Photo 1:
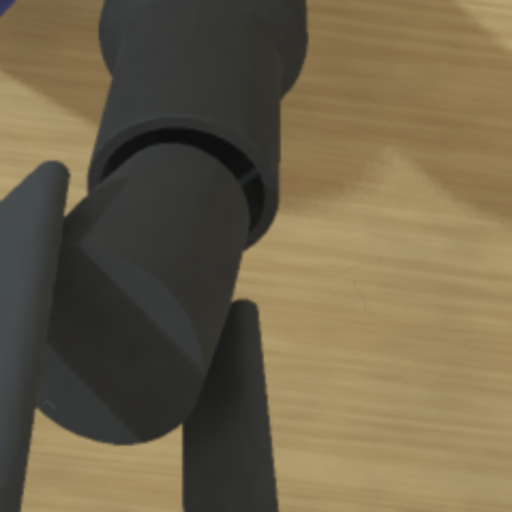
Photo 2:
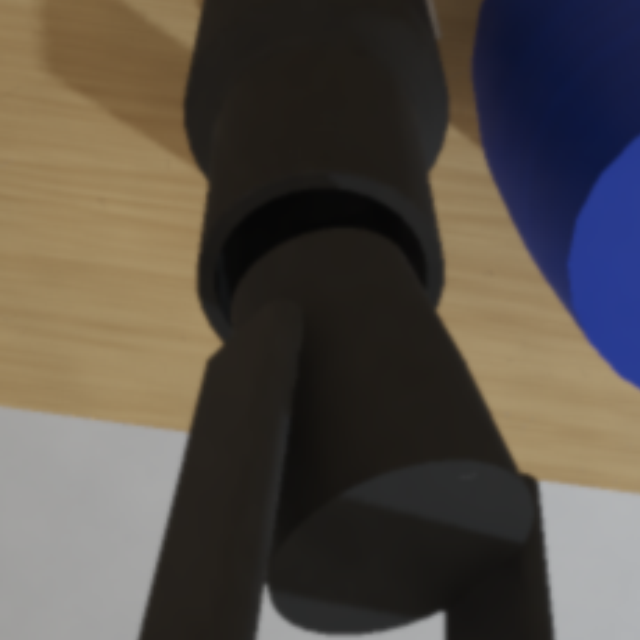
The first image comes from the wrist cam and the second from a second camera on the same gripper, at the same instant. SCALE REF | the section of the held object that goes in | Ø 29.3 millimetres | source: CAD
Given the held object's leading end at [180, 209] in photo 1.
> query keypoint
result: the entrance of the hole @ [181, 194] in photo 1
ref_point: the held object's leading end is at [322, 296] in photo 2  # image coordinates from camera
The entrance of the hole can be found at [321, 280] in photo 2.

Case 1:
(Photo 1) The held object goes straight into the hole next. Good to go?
Not yet. Swing the held object's tail end 13° right and 11° farther from the camera, pivoting on its leading end. Then guide it straight in.
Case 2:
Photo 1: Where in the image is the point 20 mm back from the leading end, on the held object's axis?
[142, 271]
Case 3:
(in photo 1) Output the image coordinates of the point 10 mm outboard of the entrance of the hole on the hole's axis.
[176, 234]
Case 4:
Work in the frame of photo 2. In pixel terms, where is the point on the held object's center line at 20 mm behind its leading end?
[359, 413]
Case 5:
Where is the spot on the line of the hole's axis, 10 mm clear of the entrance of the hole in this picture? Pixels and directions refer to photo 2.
[322, 324]
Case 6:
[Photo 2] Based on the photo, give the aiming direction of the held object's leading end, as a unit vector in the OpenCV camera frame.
[-0.30, -0.55, 0.78]
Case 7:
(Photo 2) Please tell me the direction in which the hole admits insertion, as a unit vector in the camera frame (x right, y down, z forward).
[-0.09, -0.38, 0.92]
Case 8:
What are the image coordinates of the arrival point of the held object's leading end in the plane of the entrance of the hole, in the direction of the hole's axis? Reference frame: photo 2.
[321, 280]
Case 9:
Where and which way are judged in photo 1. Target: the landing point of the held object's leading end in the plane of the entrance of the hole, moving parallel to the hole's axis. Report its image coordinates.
[182, 194]
